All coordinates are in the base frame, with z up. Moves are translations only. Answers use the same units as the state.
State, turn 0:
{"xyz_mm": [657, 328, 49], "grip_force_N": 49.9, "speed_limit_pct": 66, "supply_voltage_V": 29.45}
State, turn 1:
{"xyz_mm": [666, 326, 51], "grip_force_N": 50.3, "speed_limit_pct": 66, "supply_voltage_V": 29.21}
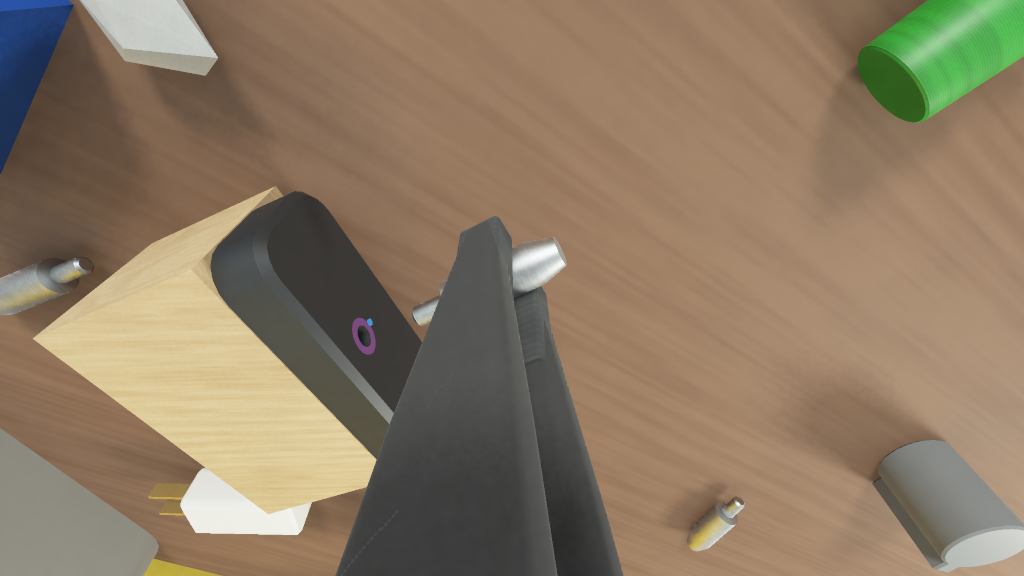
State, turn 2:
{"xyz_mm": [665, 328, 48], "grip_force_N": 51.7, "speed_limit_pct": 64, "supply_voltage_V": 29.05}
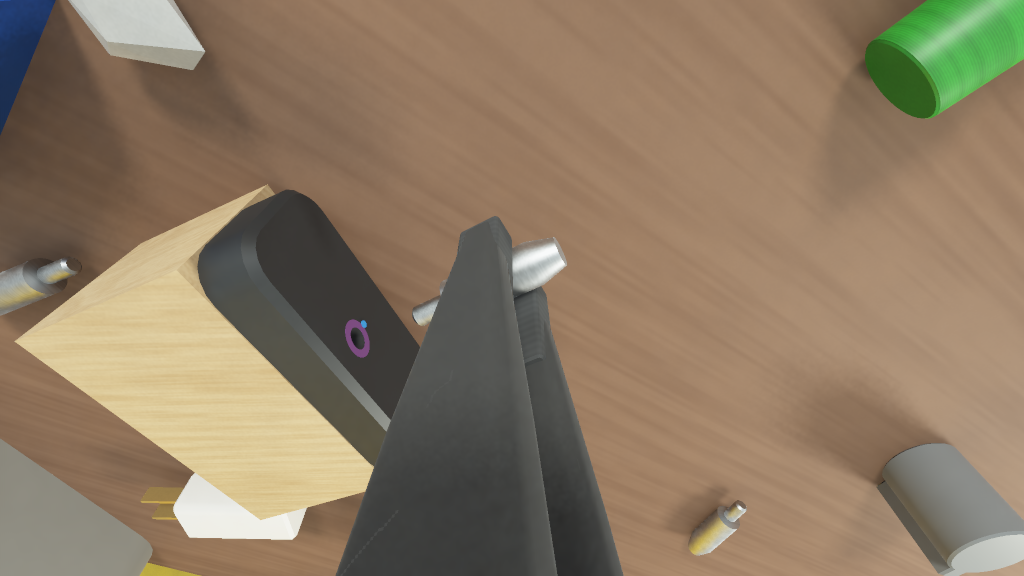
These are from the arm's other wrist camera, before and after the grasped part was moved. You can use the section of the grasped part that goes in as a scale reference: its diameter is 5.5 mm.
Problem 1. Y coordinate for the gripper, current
328
